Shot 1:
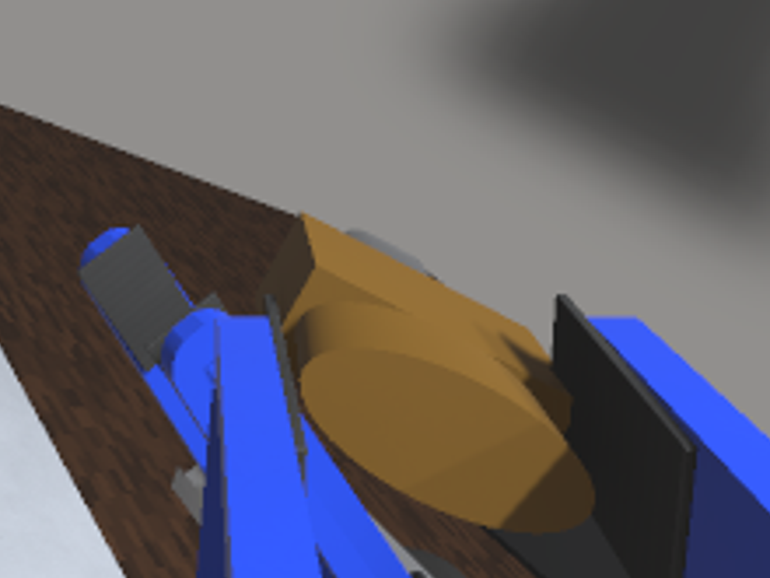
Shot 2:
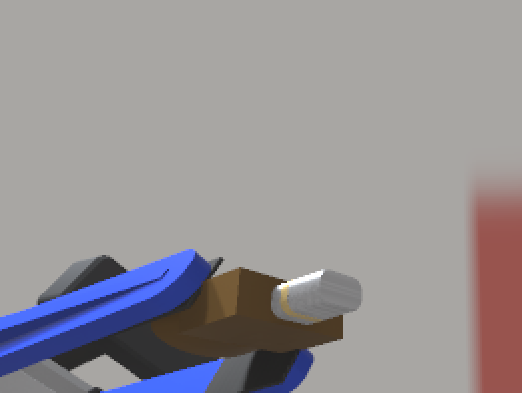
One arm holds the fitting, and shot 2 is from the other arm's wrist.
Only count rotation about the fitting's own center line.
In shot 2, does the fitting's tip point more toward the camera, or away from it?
toward

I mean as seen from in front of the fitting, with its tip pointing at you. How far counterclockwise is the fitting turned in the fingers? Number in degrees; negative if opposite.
27.5

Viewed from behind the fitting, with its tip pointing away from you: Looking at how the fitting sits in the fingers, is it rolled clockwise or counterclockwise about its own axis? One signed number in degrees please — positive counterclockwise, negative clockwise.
-27.5
